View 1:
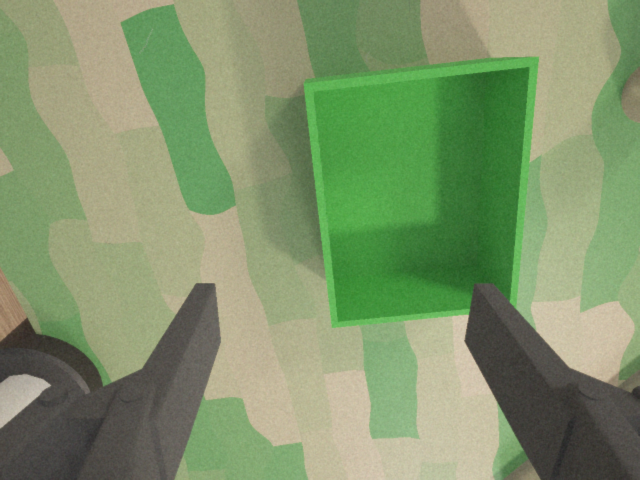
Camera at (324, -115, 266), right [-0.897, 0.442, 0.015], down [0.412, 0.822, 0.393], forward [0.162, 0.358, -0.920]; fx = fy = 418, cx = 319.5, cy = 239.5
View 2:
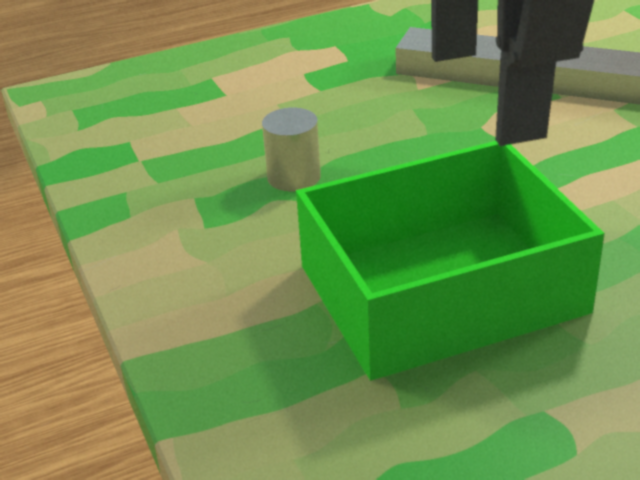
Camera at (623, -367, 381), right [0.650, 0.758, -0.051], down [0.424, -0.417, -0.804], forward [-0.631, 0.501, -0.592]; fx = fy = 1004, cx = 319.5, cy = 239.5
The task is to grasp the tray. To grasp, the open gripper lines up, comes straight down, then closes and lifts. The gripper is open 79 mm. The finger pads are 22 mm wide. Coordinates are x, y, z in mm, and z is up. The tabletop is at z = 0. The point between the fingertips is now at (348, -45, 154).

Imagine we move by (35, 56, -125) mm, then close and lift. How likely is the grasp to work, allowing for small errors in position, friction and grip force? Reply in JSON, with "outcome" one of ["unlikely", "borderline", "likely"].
{"outcome": "unlikely"}

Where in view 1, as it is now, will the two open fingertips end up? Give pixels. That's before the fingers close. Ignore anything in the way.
(257, 293) and (379, 293)

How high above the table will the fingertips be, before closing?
29 mm
